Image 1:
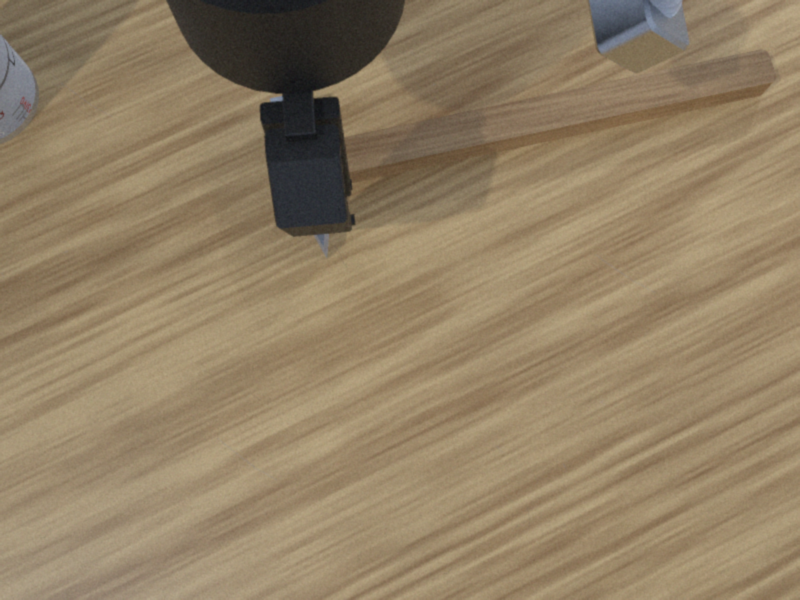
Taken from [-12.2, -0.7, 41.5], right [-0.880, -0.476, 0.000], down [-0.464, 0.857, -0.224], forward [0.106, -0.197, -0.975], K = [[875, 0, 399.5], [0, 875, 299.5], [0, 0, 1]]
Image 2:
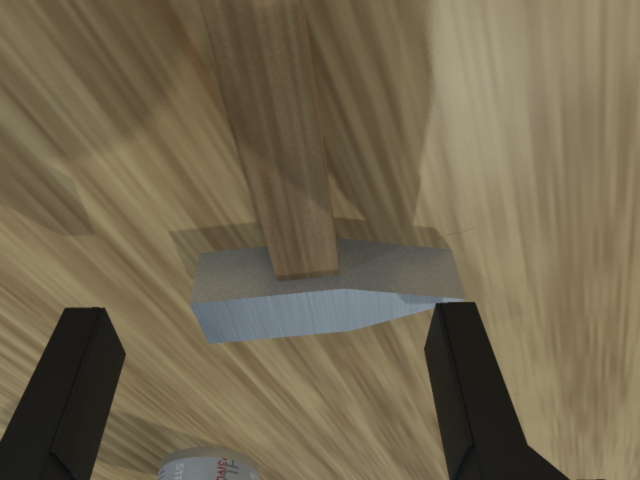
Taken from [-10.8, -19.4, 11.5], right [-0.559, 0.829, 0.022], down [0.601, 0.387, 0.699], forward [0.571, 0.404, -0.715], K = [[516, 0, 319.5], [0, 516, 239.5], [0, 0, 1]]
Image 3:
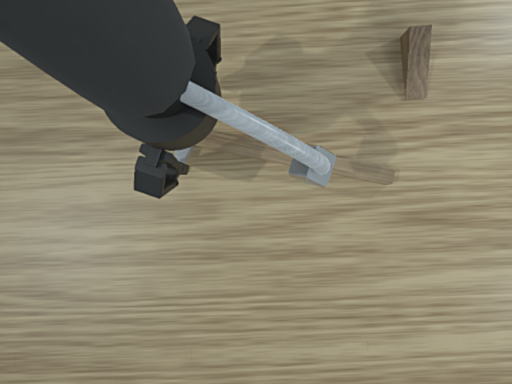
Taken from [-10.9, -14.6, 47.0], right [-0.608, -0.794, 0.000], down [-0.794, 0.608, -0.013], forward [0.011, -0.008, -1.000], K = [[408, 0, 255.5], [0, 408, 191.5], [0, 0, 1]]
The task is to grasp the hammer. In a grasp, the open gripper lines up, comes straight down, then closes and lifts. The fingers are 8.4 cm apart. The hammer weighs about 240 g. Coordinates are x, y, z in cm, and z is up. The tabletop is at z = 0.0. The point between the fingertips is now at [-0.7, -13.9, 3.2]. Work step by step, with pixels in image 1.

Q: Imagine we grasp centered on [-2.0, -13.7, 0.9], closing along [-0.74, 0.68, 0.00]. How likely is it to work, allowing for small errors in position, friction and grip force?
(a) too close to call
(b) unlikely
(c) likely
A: Open fingertips: [319, 87] and [372, 238]
Their height above the table: 0.9 cm
Way in: clear.
The fingers overlap it by 1.2 cm from their tips.
Width at the pads: 4.8 cm
Once gripped, the pads press on it about 5° from head-on.
Weight: about 240 g
Center of mass: [344, 155], 0.7 cm horizontally from the middle of where it's gripped
The pads can hold that.
Answer: c
